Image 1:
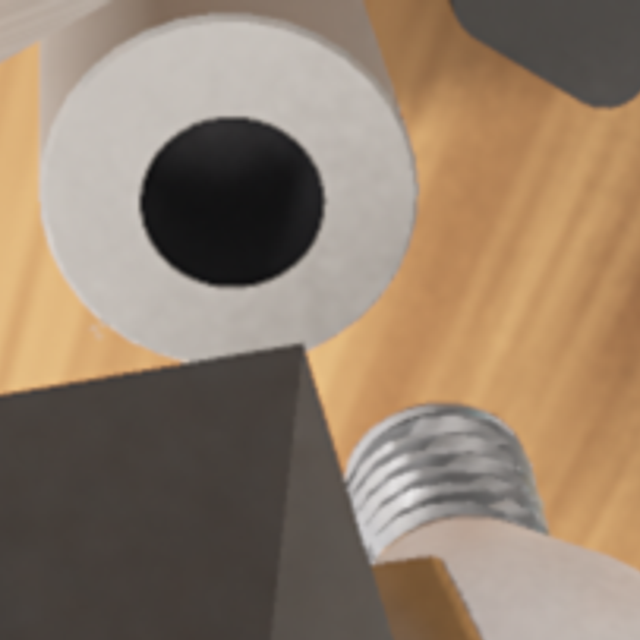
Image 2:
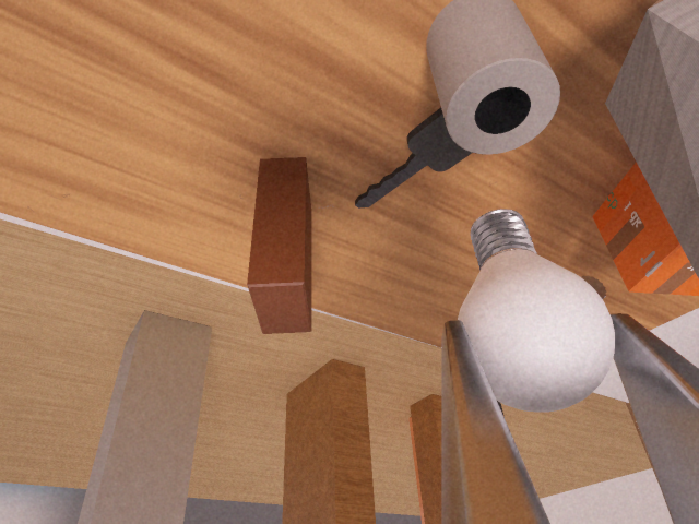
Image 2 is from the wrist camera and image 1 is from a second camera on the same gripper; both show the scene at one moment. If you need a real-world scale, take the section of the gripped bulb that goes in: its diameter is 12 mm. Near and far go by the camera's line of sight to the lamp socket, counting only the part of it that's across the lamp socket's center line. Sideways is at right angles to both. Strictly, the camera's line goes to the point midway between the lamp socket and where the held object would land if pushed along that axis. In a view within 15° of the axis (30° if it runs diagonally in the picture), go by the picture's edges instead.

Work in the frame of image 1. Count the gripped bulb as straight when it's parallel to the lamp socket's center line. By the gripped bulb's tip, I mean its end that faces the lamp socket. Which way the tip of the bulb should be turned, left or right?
It should be turned to the left.
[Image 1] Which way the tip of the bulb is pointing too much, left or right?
It points too much to the right.
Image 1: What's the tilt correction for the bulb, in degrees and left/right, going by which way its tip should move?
2° left
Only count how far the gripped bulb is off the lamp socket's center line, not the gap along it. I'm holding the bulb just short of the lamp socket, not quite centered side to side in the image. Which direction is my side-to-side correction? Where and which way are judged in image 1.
Leftward.
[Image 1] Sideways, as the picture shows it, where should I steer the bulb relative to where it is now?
Further left
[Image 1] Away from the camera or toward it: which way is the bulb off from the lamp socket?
away
